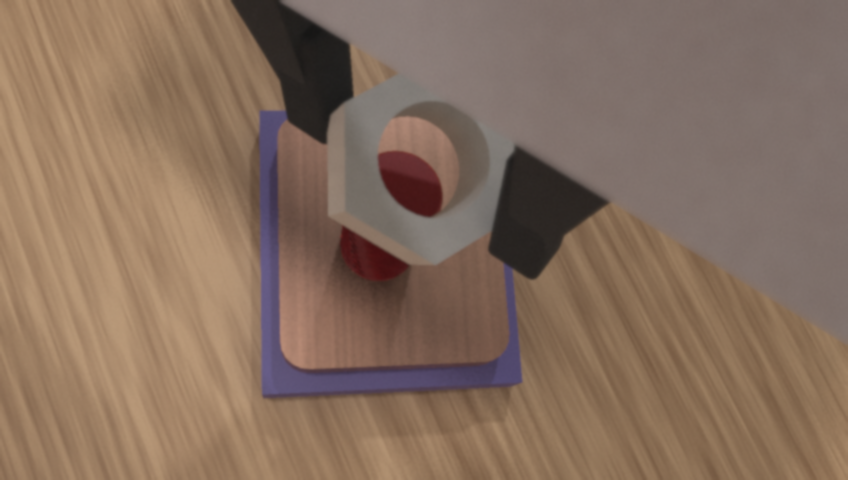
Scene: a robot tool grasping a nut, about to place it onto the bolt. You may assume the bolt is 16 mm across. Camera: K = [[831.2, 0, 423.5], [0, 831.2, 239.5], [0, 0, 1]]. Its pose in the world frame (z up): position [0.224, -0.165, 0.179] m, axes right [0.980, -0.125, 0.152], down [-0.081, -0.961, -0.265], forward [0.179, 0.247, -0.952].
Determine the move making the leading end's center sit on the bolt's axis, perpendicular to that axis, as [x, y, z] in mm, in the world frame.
[-0.7, -0.7, 0.0]

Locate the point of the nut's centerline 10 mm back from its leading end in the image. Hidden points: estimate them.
[427, 162]

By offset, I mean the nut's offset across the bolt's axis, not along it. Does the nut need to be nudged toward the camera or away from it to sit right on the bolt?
Toward it

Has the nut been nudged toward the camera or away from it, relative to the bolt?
Away from it

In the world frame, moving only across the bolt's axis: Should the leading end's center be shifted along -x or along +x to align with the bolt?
-x

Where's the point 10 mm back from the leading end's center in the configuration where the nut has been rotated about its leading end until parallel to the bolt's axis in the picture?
[418, 145]

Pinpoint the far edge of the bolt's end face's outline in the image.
[412, 155]

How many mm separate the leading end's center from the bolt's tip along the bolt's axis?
9 mm

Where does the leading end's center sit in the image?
[408, 169]

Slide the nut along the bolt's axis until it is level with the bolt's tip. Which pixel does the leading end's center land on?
[401, 188]

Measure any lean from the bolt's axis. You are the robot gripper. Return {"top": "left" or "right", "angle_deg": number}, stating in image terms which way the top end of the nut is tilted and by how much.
{"top": "right", "angle_deg": 12}

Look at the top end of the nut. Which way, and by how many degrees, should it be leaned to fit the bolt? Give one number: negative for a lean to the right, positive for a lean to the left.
+12°

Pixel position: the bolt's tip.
[397, 192]

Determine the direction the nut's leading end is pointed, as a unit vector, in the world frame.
[-0.11, 0.25, -0.96]

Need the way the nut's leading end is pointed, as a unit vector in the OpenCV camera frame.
[-0.28, 0.02, 0.96]

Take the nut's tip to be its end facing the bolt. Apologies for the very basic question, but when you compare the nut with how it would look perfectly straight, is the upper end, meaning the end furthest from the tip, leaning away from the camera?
No

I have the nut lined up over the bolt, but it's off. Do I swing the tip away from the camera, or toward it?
Toward the camera.
